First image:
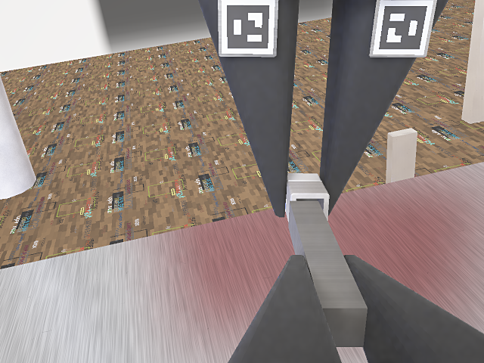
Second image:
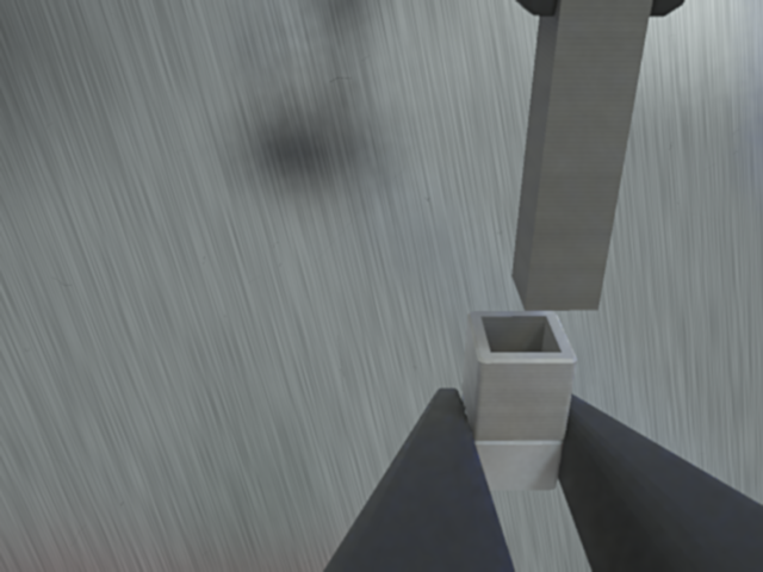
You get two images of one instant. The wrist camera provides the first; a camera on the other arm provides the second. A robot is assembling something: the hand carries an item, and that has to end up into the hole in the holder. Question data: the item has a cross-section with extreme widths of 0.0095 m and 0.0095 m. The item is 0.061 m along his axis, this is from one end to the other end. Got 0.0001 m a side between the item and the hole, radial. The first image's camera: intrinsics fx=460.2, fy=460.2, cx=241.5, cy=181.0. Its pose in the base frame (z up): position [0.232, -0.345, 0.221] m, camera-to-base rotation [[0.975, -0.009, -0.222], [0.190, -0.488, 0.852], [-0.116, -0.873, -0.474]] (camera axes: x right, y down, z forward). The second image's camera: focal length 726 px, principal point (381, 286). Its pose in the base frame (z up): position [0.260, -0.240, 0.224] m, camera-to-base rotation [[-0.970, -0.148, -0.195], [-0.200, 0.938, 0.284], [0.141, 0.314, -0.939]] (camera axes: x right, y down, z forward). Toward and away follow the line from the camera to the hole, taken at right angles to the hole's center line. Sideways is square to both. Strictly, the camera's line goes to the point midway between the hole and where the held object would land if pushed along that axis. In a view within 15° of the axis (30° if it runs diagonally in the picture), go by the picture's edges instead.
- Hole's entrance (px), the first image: (309, 211)
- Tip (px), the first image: (303, 214)
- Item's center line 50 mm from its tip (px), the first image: (332, 298)
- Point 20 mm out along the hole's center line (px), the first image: (318, 236)
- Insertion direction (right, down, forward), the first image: [-0.01, -0.32, 0.95]
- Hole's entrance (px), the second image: (519, 333)
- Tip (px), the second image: (553, 292)
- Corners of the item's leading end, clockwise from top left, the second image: (511, 276), (579, 276), (598, 310), (524, 310)
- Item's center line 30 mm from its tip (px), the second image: (584, 63)
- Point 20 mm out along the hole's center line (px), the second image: (535, 202)
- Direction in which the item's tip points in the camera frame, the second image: [-0.01, 0.88, 0.48]
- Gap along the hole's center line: 7.9 mm
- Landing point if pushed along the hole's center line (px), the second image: (546, 342)
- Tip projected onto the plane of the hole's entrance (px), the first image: (300, 205)

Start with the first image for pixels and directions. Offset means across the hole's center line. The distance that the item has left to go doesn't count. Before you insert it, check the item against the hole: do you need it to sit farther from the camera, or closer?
Farther

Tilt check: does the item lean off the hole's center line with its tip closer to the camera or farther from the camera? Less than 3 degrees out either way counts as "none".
none

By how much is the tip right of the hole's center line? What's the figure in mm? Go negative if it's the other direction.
-2.2

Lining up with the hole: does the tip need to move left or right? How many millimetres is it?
Right, 2.2 mm

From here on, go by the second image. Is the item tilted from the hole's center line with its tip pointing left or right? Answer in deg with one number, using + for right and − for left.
0
